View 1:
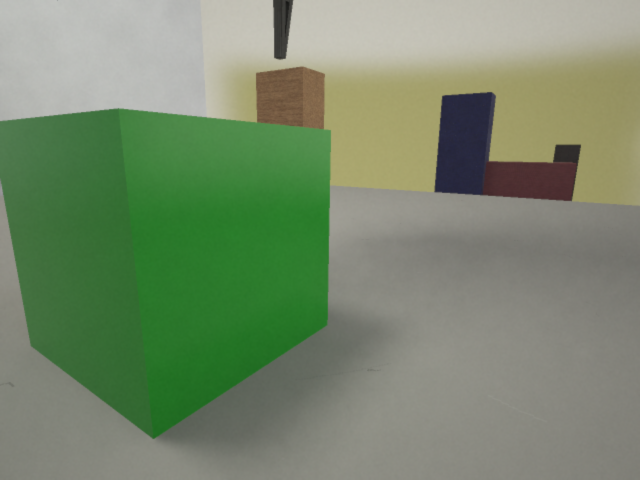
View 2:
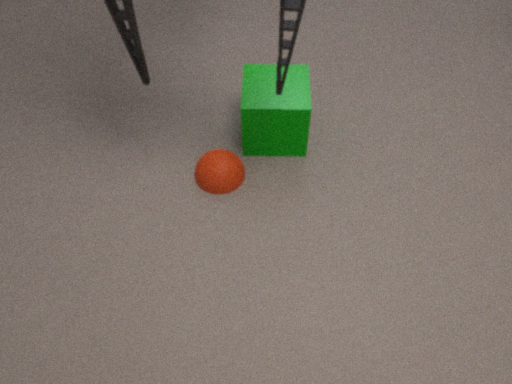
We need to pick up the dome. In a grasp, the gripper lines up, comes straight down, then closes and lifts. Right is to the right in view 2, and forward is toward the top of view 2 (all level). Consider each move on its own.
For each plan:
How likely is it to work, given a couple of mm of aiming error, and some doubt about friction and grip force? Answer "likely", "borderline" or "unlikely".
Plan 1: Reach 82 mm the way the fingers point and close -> unlikely
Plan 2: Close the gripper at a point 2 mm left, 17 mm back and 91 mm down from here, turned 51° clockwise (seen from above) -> unlikely
